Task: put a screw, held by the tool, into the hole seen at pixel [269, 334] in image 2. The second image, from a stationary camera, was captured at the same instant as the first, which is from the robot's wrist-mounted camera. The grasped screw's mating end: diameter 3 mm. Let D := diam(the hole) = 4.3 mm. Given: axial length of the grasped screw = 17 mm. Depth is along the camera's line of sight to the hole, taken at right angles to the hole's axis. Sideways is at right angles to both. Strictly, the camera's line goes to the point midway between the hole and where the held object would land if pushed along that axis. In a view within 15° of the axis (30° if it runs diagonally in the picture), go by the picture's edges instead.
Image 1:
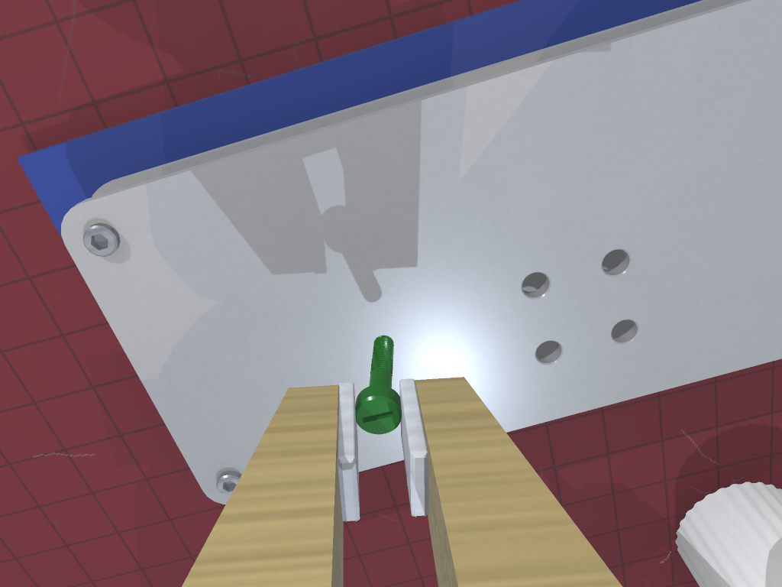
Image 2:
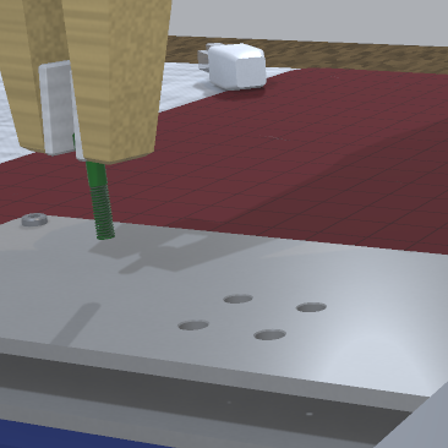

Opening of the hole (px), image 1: (625, 331)
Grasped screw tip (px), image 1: (383, 343)
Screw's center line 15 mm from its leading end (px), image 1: (378, 405)
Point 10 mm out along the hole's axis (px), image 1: (653, 364)
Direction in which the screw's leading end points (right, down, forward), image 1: [0.03, -0.43, 0.90]
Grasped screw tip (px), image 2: (106, 237)
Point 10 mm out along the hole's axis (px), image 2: (266, 267)
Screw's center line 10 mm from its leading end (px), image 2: (97, 176)
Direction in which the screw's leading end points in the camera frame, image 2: [0.10, 0.98, 0.18]
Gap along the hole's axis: 0.0071 m
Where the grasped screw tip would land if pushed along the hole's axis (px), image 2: (109, 280)
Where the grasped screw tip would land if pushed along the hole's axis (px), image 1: (381, 320)
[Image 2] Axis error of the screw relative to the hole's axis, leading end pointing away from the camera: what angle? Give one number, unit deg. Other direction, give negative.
-4
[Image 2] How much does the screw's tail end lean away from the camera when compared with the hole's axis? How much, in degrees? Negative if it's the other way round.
4
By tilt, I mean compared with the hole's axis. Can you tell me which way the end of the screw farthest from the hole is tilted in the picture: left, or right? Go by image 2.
Left
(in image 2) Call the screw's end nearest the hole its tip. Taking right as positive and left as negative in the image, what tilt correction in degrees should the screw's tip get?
-4°
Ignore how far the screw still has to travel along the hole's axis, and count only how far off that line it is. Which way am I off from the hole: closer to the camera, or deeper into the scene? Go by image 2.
Deeper into the scene.
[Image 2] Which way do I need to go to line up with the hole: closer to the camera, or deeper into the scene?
Closer to the camera.
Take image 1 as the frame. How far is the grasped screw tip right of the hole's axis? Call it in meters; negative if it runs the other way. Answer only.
-0.0336
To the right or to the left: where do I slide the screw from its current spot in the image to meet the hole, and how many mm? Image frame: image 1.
To the right, 33.6 mm
